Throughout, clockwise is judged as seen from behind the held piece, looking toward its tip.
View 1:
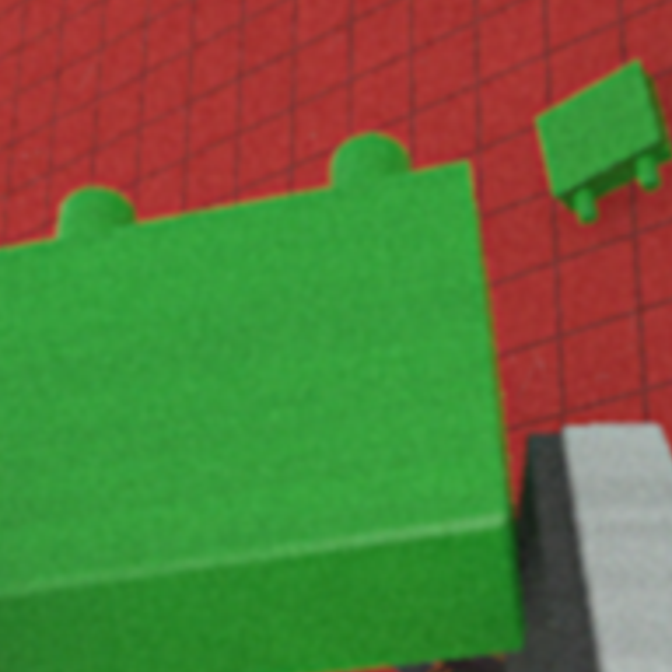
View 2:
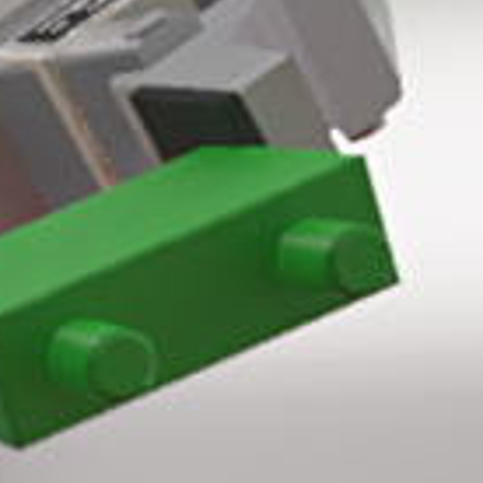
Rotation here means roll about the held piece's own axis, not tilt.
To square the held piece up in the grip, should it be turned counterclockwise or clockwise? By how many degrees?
12° clockwise
